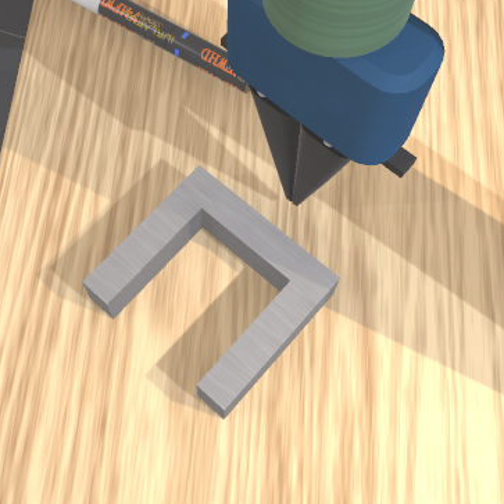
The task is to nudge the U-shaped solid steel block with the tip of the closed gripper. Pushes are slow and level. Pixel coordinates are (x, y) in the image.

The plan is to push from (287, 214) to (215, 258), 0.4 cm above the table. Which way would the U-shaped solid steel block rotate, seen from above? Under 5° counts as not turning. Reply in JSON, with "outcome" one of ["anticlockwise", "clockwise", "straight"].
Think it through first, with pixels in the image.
In the image, it goes mostly left.
The center of mass is at (222, 276). Projected to the push's height, it's at (222, 281).
The push's line passes above the center of mass.
Pushing left, above the center of mass, turns it counterclockwise.
Answer: {"outcome": "anticlockwise"}
